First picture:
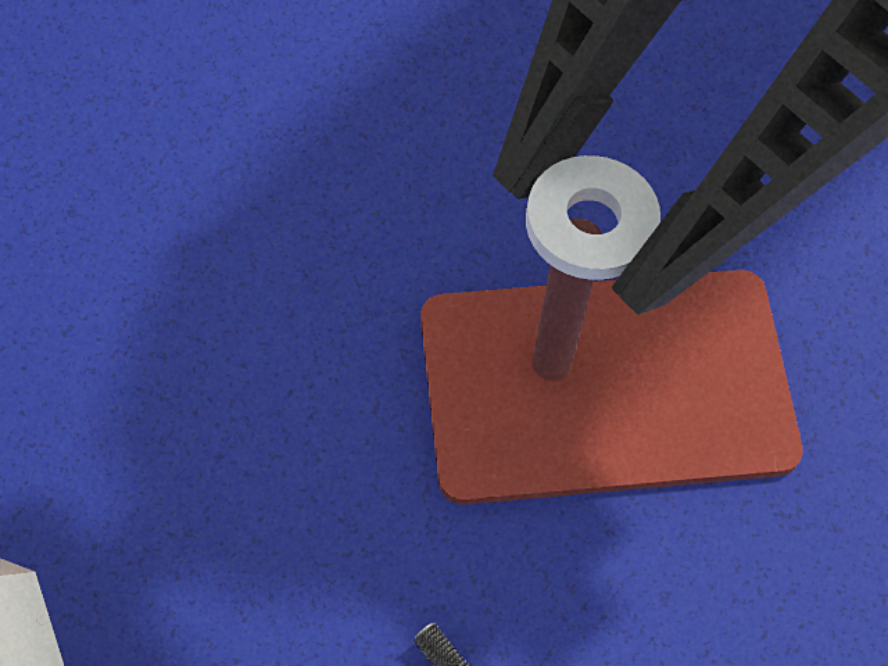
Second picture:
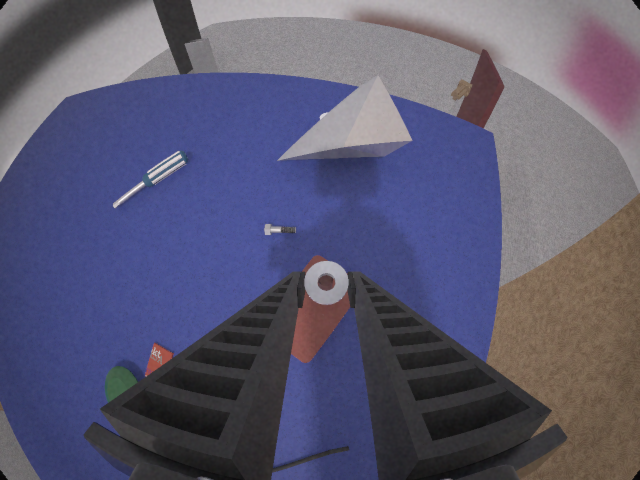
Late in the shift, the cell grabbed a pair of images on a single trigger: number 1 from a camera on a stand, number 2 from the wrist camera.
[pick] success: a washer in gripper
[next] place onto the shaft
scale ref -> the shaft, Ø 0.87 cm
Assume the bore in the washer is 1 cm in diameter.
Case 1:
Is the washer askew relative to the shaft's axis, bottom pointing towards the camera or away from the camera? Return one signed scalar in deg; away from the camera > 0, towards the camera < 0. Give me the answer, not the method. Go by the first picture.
-1
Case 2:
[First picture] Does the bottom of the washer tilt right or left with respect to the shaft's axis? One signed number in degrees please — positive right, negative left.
-1
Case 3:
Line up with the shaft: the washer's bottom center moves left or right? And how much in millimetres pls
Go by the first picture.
Left, 1.4 mm
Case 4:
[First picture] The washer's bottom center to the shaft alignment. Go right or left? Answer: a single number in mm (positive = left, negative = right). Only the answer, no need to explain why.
1.4
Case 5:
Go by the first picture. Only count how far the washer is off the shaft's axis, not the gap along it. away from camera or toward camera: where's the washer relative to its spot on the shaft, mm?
away from camera, 3.0 mm
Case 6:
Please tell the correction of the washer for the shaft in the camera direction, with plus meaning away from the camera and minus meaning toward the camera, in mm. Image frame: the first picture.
-3.0 mm
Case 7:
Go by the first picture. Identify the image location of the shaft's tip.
(579, 236)
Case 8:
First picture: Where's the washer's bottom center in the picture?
(590, 223)
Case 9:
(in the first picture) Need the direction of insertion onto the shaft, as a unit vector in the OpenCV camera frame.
[-0.02, 0.45, 0.89]
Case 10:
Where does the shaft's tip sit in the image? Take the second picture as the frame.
(325, 278)
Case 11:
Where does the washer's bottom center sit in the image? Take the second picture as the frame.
(326, 283)
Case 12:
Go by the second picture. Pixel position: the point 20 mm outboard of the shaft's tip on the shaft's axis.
(325, 266)
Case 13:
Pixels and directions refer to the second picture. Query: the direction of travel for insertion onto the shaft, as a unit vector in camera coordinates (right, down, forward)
[0.02, 0.44, 0.90]
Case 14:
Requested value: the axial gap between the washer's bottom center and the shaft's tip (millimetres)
0.5 mm
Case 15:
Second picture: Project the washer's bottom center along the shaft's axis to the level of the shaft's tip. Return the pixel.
(326, 283)
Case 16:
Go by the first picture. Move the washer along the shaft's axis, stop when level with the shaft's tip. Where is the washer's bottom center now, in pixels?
(590, 224)
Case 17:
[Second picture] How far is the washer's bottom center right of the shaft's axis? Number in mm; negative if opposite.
0.5
